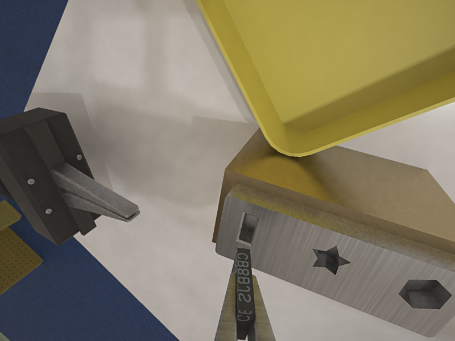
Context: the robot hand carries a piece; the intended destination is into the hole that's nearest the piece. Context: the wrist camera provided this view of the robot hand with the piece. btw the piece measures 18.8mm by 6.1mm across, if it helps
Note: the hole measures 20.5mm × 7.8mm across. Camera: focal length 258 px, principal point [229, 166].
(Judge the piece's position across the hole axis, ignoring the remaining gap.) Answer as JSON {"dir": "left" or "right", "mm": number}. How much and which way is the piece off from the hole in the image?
{"dir": "right", "mm": 2.9}
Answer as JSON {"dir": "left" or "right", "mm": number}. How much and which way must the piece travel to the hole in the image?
{"dir": "left", "mm": 2.9}
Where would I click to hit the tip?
[240, 261]
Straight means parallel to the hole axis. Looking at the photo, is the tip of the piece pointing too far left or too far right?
It's pointing too far left.
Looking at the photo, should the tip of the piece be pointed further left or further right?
It should be pointed further right.
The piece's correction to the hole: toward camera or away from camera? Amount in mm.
Away from camera, 3.1 mm.
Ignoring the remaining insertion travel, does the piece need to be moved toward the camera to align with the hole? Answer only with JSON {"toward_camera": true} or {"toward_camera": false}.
{"toward_camera": false}
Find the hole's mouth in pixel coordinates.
[247, 229]
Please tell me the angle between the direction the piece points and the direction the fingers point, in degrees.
0 degrees
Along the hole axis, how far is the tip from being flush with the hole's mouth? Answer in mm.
27.0 mm
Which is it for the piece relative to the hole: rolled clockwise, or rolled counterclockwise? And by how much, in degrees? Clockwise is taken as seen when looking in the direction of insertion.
0 degrees
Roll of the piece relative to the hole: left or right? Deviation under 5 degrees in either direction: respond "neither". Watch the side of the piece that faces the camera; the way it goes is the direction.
neither
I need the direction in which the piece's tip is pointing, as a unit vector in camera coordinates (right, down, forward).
[0.01, -0.47, 0.88]
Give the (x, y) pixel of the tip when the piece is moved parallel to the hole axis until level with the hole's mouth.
[253, 228]
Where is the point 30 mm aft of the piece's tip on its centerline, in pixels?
[242, 322]
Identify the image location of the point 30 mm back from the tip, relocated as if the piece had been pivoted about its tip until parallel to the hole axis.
[218, 316]
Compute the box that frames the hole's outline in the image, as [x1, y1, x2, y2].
[238, 214, 257, 244]
